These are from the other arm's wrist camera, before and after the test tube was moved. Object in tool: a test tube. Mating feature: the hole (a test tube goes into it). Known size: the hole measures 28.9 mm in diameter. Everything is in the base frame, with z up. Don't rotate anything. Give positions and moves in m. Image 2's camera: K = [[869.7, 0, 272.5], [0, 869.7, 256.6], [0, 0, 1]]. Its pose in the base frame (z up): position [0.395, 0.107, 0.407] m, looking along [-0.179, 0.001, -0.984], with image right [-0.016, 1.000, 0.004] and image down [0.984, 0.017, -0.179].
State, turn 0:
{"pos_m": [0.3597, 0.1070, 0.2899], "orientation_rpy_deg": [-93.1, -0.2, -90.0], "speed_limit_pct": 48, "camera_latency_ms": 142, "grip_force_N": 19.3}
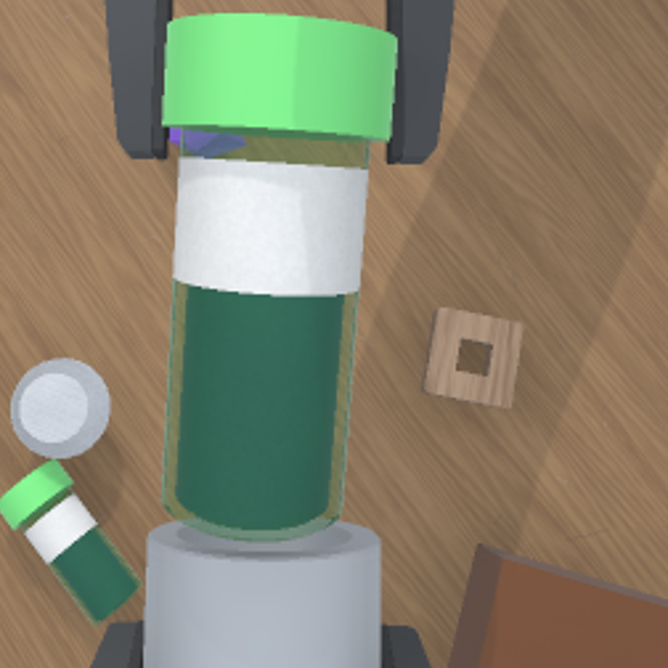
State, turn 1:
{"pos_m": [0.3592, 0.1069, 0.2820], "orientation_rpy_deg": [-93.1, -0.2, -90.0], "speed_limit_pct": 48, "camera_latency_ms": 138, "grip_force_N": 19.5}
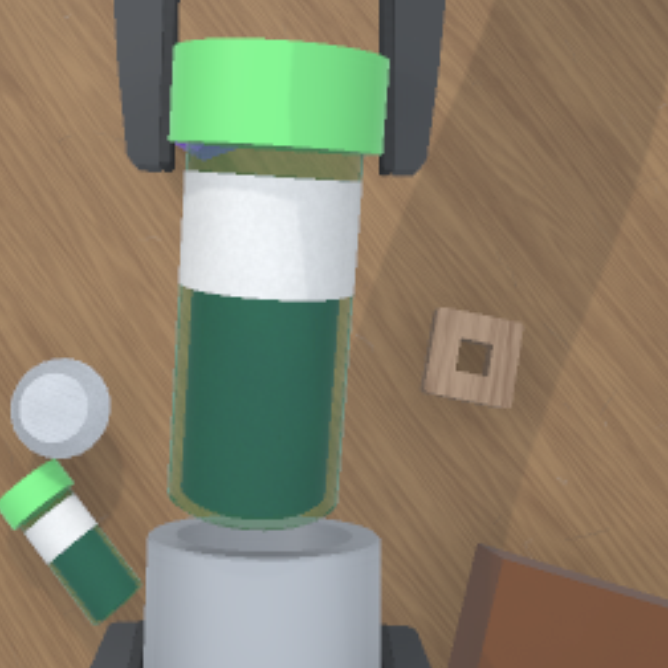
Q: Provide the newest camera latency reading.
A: 138 ms
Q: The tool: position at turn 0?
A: [0.3597, 0.1070, 0.2899]
